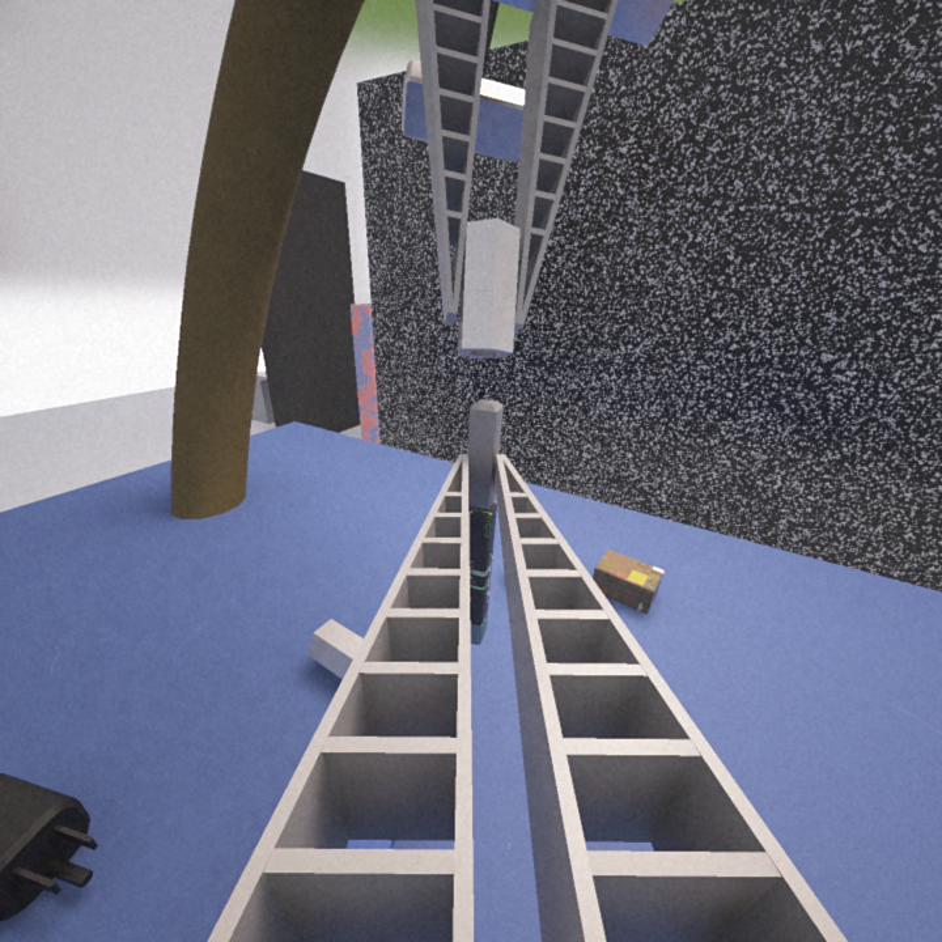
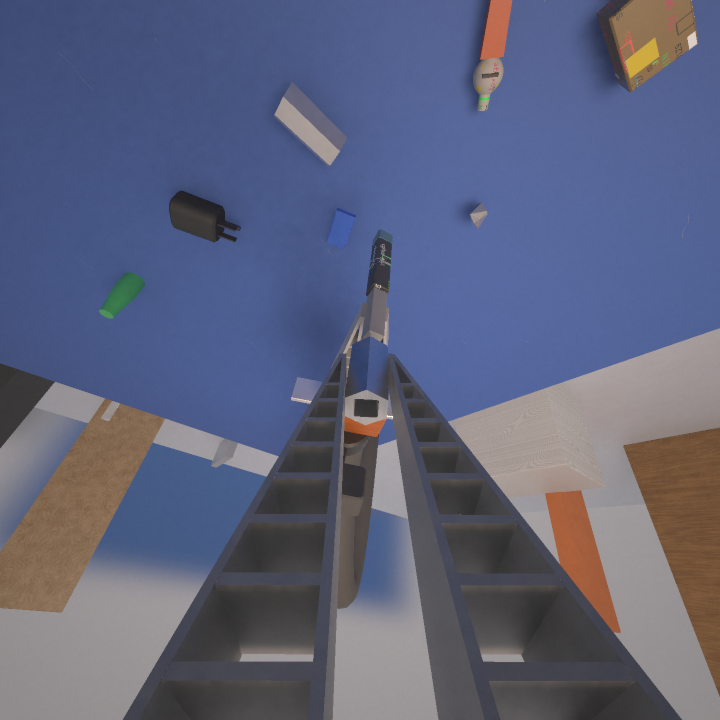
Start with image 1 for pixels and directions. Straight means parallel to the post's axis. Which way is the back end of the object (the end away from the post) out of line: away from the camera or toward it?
Away from the camera
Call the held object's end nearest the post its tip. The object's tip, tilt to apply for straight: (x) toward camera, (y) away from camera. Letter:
y
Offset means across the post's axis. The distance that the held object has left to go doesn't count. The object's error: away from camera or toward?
Away from the camera.
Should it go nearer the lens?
Yes
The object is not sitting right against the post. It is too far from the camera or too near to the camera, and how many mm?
Too far from the camera, by 7.1 mm.
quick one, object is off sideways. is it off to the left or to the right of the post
to the left
